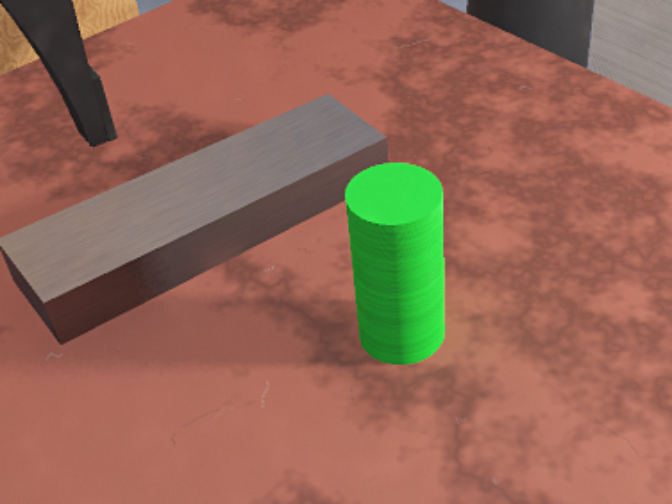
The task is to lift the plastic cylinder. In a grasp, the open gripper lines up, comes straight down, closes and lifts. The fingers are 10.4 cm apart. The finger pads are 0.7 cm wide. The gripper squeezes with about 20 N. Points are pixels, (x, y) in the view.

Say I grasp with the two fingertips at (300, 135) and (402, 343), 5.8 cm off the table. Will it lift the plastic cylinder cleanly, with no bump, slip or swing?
No
